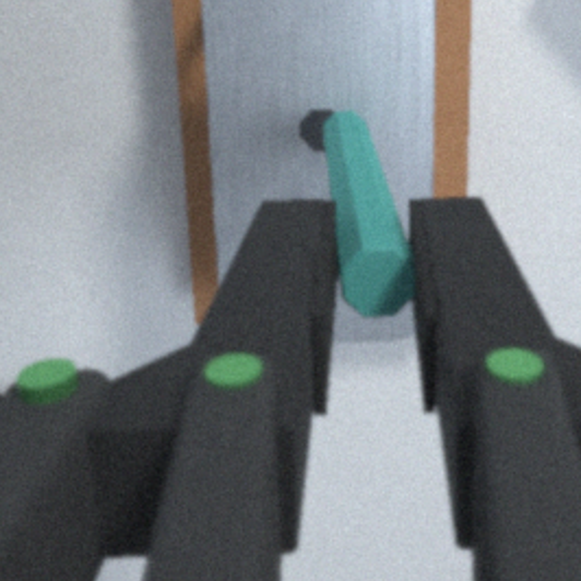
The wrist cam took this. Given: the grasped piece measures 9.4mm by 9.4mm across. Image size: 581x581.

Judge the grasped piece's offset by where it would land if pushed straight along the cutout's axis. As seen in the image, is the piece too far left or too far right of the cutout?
Too far right

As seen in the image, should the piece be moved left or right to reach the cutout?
Left

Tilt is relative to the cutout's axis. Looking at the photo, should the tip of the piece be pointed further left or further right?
It should be pointed further right.
